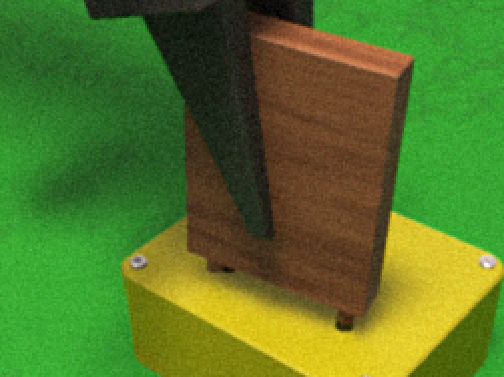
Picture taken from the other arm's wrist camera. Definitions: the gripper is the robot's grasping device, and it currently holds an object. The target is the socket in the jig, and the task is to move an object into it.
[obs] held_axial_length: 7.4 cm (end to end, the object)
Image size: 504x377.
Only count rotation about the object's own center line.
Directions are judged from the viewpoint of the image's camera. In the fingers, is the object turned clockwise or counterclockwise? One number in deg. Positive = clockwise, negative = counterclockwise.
-15
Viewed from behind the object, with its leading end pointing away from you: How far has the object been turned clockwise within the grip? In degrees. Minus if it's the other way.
-15
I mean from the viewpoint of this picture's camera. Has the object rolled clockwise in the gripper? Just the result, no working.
No
